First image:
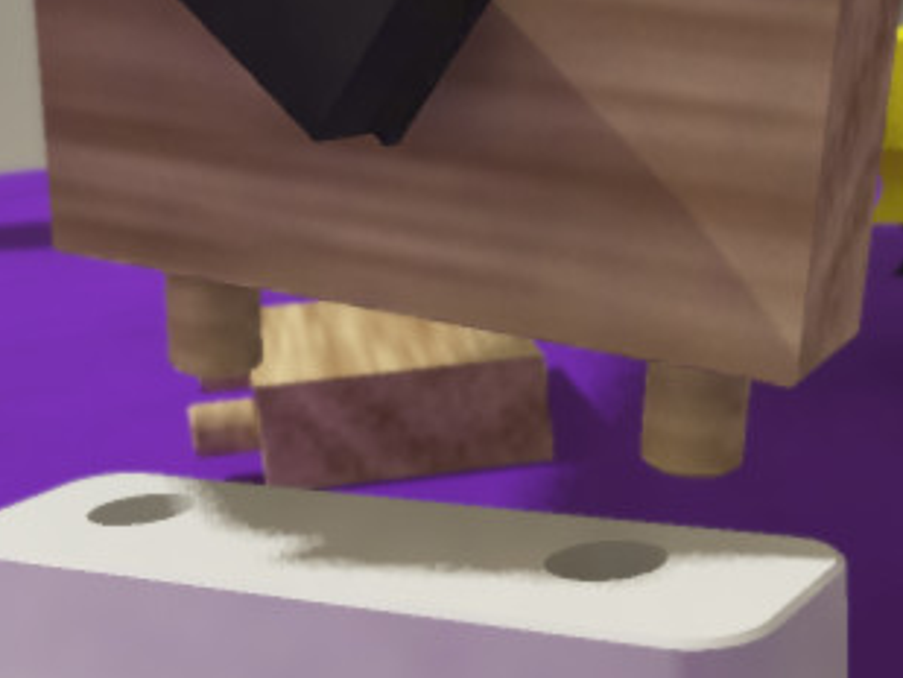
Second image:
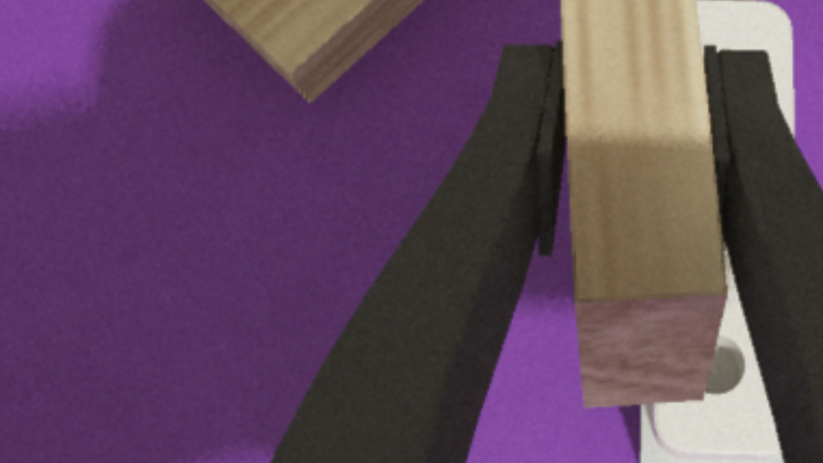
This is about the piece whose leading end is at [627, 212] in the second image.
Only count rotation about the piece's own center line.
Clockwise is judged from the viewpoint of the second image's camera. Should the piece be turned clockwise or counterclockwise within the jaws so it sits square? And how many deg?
5 deg clockwise
